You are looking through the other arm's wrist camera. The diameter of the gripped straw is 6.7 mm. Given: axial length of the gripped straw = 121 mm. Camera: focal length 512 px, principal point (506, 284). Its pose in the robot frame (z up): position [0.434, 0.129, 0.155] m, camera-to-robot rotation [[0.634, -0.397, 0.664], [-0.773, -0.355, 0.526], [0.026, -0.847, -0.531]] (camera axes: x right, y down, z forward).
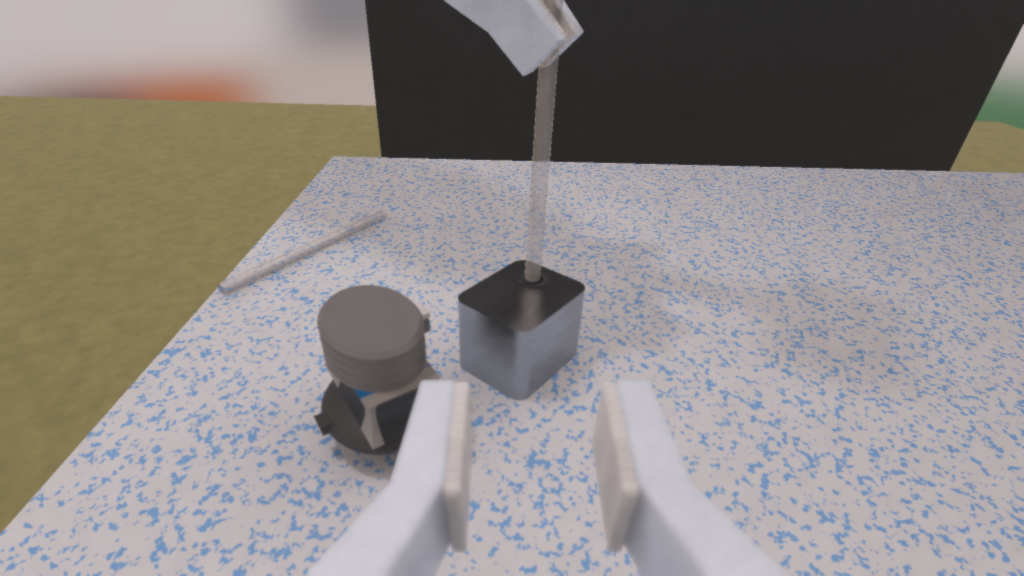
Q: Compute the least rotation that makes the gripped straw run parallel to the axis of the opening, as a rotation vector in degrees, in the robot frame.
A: [0, -2, 0]
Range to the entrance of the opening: 22.7 cm
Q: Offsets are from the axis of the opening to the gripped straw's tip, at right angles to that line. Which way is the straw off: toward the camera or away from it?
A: Toward the camera, 1.5 mm.
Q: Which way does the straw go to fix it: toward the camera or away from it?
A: Away from the camera, 1.5 mm.
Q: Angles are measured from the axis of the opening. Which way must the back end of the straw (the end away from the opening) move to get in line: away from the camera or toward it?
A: Toward it
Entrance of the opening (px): (534, 278)
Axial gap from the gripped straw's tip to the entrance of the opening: 1.2 mm
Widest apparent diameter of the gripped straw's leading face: 15 px
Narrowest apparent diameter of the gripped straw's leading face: 8 px
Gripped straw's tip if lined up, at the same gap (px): (534, 276)
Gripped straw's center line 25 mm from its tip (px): (536, 225)
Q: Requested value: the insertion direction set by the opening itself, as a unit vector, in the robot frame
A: [0.00, 0.00, -1.00]
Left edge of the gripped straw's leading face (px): (524, 277)
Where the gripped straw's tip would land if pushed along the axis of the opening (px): (532, 280)
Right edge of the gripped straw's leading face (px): (540, 278)
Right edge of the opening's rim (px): (543, 279)
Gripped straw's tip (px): (532, 278)
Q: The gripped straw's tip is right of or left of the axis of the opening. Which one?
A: Left
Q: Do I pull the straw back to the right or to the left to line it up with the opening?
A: right
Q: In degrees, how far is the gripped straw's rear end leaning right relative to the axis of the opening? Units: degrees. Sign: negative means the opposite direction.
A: 0.6
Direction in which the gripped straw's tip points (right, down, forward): [-0.04, 0.86, 0.51]
